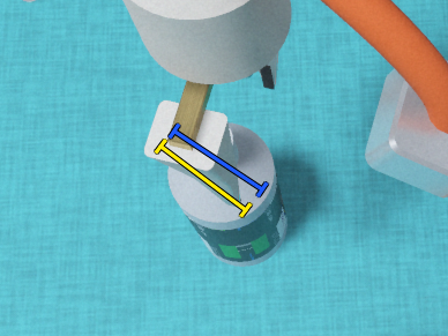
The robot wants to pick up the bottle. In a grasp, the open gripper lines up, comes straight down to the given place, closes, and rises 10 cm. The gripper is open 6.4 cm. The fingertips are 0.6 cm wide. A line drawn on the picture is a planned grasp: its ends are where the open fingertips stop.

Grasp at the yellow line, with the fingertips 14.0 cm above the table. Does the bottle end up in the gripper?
No
